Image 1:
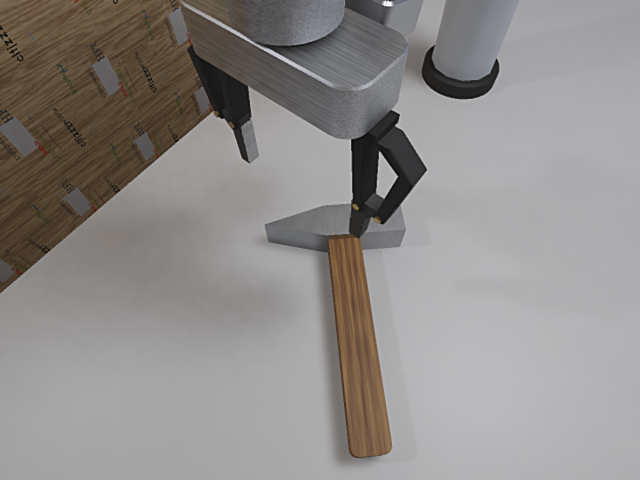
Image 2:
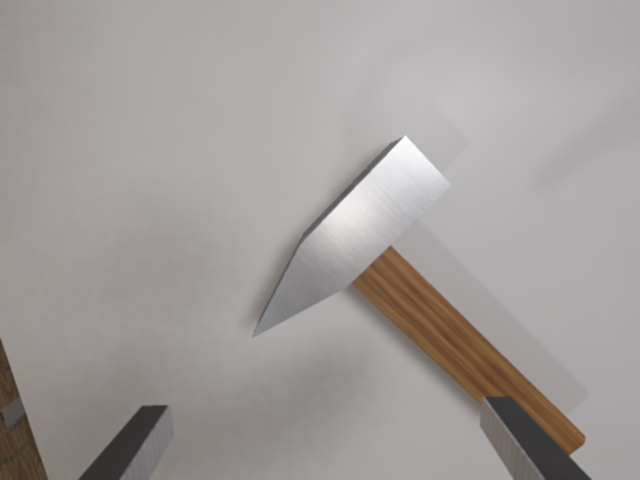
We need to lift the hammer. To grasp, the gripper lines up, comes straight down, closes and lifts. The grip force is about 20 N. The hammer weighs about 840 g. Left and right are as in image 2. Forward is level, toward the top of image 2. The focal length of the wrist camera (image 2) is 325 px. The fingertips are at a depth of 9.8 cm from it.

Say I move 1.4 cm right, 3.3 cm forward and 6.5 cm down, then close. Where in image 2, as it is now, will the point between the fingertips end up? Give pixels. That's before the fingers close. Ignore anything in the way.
[353, 256]

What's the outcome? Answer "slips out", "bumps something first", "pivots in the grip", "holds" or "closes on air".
closes on air
